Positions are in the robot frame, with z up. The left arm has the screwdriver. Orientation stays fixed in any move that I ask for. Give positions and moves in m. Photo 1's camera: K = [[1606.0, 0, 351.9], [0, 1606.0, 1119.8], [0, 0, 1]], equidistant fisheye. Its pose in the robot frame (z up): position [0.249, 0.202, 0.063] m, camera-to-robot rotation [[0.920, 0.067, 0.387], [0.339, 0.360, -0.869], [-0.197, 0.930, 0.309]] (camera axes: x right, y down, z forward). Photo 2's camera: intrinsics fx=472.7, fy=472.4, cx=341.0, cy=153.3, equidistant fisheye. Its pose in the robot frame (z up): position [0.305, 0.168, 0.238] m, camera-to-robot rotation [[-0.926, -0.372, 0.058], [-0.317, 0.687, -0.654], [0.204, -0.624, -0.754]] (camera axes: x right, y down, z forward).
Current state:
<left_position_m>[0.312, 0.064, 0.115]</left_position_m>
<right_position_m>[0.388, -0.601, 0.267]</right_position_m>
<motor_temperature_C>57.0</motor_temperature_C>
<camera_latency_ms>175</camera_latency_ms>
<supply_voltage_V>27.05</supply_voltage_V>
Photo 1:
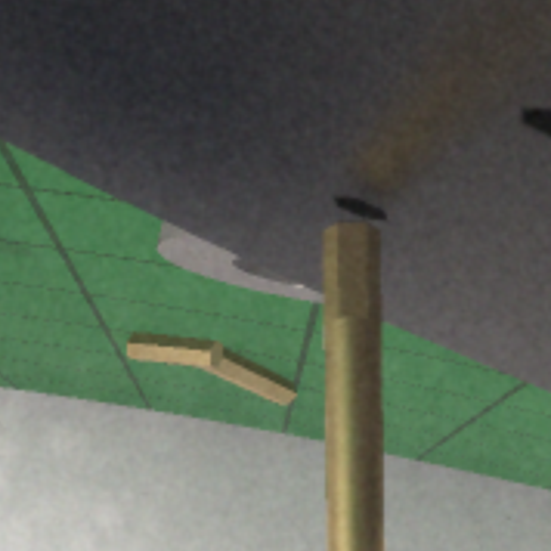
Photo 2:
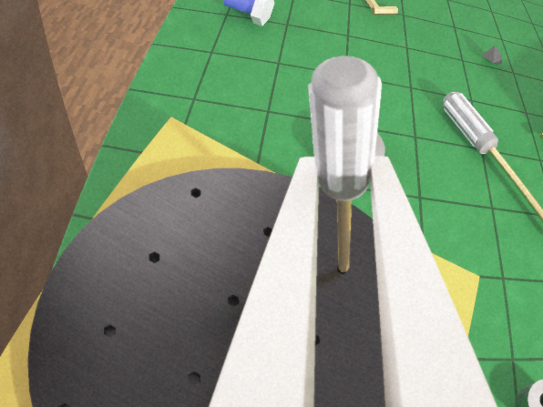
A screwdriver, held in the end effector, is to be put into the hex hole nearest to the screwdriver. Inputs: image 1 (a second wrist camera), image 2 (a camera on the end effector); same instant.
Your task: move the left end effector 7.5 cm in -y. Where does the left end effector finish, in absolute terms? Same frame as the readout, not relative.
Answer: [0.312, -0.011, 0.115]
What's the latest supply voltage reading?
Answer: 27.05 V
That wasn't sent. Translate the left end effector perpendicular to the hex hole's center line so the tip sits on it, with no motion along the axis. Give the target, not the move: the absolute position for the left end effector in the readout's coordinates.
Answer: [0.312, 0.064, 0.115]
